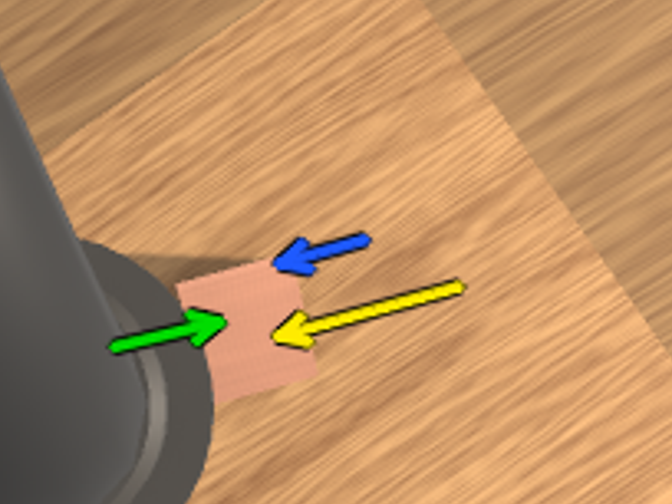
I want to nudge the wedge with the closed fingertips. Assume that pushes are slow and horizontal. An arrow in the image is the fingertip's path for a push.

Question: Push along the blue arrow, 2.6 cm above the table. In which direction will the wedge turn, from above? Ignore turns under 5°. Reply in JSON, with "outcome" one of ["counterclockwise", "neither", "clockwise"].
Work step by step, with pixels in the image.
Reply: The push goes from (364, 240) to (280, 263).
In the image, it goes mostly left.
The center of mass is at (243, 314).
The push's line passes above the center of mass.
Pushing left, above the center of mass, turns it counterclockwise.
Answer: {"outcome": "counterclockwise"}
